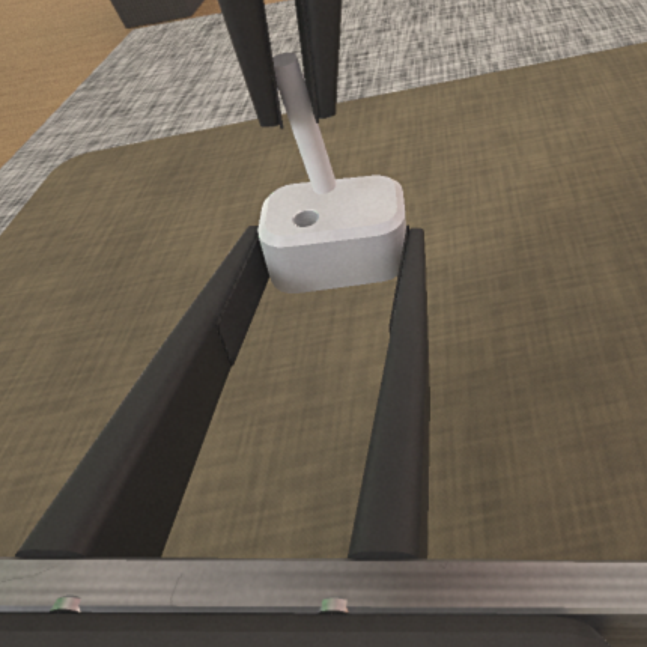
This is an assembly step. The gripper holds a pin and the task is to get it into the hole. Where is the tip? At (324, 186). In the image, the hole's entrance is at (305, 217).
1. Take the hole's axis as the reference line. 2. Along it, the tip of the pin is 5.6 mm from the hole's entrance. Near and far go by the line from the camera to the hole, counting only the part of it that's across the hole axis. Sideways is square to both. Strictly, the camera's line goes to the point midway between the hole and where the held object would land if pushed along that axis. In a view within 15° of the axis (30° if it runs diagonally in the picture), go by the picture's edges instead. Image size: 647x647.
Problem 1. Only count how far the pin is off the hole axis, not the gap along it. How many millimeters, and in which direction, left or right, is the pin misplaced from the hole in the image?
5.3 mm, right

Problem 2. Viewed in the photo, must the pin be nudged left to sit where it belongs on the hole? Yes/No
Yes

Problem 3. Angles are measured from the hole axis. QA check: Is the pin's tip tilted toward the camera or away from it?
The tip is tilted 2° away from the camera.

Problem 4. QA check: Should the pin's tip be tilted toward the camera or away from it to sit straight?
The tip should be tilted 2° toward the camera.

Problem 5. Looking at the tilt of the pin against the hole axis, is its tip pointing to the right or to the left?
right

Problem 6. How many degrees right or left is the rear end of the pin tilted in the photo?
6° left.

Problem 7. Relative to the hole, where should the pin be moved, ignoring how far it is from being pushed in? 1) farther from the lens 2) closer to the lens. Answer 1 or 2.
2

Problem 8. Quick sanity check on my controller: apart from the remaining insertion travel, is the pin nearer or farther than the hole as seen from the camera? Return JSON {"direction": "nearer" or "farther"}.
{"direction": "farther"}

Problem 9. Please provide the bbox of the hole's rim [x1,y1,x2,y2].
[293, 209, 318, 226]

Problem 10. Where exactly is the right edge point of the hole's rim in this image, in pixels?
(318, 215)

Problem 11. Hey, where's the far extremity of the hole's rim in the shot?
(304, 210)

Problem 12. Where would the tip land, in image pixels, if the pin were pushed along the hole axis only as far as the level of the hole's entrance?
(328, 204)

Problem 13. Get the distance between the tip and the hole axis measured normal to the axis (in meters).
0.0060 m
